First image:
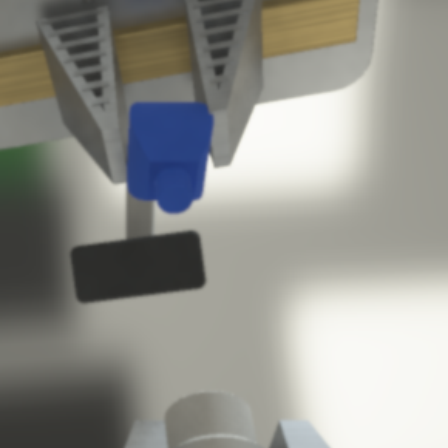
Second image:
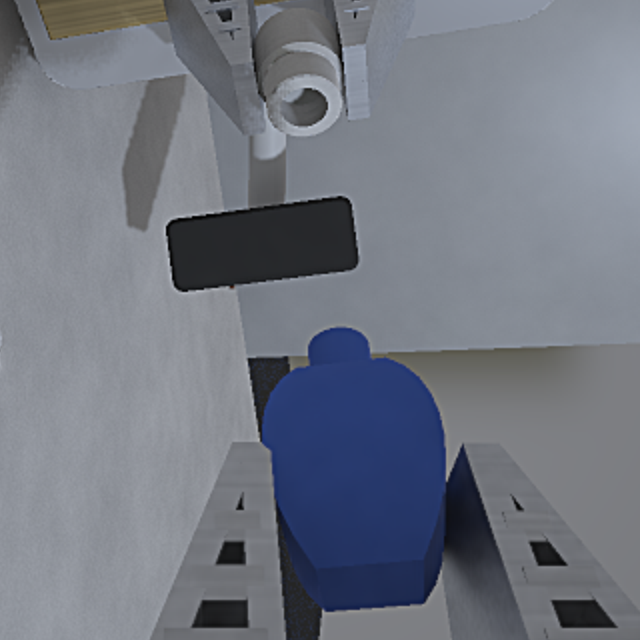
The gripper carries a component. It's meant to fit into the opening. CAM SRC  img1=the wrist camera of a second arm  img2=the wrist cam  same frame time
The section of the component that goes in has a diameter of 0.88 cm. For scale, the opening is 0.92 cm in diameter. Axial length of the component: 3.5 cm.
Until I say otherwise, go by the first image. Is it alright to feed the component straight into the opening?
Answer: Yes. It's lined up and straight, so guide it straight in.

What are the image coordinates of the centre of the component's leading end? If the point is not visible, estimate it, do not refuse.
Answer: [175, 200]

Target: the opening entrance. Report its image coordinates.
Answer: [206, 414]

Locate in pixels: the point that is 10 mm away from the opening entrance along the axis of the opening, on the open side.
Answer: [199, 367]

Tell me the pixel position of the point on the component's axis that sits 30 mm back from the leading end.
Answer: [165, 131]

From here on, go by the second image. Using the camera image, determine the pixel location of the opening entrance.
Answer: [304, 107]

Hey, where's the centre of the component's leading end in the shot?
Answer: [337, 345]

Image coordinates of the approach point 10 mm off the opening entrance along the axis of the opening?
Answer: [308, 139]

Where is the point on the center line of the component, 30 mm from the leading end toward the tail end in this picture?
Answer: [366, 546]

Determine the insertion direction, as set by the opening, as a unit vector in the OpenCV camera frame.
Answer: [-0.01, -0.70, 0.72]

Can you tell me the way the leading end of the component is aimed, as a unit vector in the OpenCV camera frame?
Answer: [-0.01, -0.70, 0.72]

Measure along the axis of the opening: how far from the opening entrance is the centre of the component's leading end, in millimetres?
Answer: 58.8 mm

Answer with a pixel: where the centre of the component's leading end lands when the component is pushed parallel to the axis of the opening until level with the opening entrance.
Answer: [304, 107]

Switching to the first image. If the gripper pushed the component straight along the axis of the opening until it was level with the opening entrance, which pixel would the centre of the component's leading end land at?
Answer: [206, 414]
